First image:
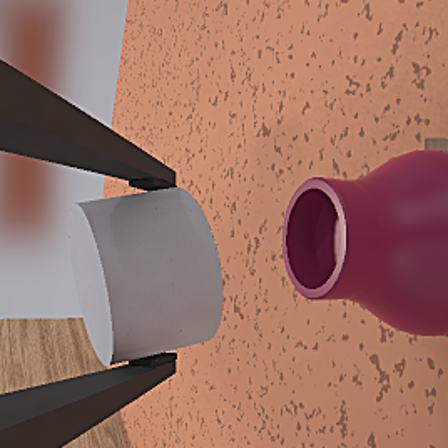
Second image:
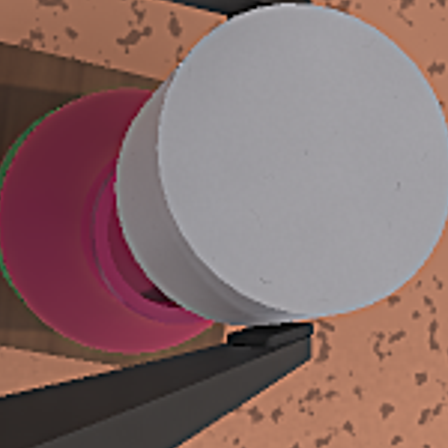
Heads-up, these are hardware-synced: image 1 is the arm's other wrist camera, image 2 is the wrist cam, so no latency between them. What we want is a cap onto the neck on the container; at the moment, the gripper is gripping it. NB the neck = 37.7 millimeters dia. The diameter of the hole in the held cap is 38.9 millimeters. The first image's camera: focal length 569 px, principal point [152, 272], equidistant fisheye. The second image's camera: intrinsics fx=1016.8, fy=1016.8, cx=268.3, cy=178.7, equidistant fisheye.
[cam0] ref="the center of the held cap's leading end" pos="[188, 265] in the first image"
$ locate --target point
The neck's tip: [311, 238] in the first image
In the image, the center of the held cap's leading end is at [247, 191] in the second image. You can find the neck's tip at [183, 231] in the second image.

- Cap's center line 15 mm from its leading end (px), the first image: [137, 275]
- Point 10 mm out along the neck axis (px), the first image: [283, 237]
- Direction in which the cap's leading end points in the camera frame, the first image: [0.94, -0.19, 0.29]
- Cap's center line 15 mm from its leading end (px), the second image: [279, 173]
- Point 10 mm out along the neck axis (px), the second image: [197, 233]
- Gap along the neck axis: 40.3 mm
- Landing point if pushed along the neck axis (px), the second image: [181, 189]
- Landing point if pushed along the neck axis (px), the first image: [312, 265]
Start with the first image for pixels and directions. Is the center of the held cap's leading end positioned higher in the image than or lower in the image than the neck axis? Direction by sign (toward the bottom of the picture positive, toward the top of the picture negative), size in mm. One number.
8.2
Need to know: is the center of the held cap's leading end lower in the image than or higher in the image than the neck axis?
Lower
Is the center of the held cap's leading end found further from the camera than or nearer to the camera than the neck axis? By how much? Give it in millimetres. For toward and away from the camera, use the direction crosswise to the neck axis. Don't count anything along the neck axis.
0.7 mm nearer
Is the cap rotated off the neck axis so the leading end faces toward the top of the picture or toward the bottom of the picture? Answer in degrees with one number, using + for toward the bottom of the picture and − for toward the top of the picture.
-10.8
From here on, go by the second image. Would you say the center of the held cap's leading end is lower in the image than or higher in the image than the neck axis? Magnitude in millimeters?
8.2 mm higher
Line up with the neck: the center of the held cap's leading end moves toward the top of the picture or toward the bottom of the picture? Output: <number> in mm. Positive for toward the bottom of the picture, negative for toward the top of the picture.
8.2
